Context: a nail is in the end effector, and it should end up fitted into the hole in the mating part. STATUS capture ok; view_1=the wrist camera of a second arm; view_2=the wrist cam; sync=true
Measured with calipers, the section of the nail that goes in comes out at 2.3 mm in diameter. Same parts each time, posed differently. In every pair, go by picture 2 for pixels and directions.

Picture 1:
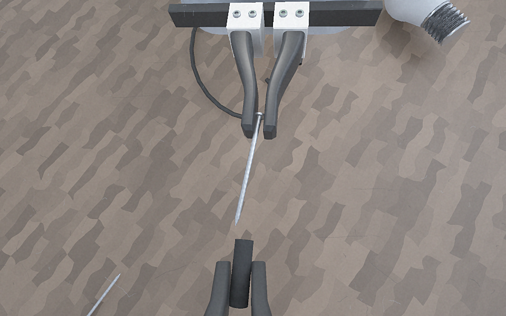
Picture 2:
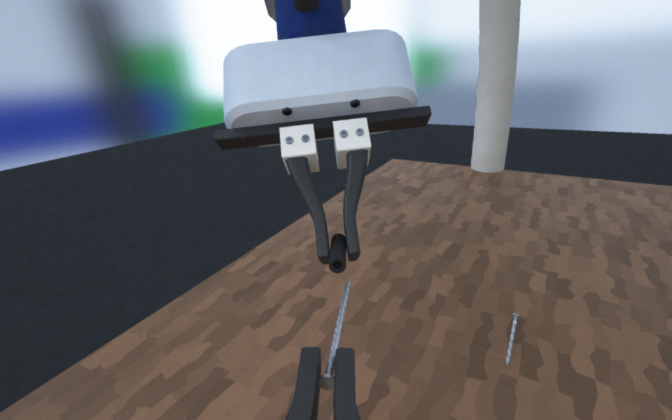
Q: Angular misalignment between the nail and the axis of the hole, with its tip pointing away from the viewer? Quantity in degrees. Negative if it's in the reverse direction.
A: 1
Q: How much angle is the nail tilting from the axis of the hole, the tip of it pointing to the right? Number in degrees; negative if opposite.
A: 7
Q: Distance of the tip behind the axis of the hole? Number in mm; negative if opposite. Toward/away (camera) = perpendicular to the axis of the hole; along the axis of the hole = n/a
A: 3.8
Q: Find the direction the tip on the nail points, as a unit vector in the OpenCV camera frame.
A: [0.15, -0.37, 0.92]
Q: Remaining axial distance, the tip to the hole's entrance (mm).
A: 5.2 mm

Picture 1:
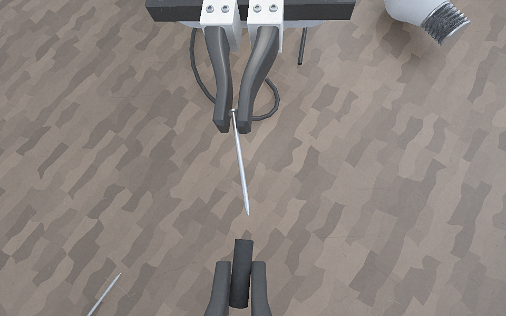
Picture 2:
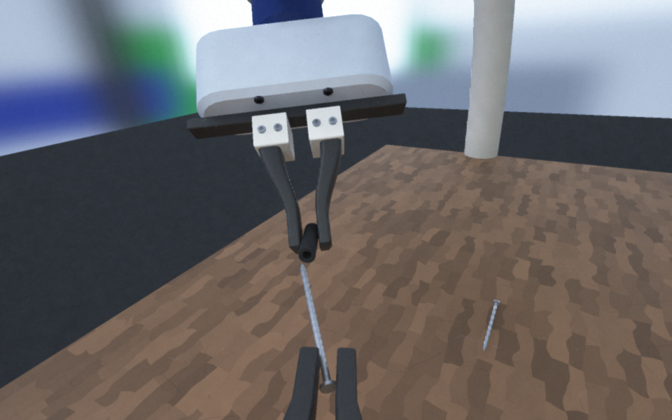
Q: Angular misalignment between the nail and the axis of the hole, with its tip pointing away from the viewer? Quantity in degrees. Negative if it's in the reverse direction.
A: -7
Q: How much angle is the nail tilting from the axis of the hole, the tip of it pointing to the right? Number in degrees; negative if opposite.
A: -17
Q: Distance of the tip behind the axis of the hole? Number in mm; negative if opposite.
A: -2.2
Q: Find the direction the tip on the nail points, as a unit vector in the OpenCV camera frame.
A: [-0.23, -0.56, 0.80]
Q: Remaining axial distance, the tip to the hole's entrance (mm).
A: 9.7 mm
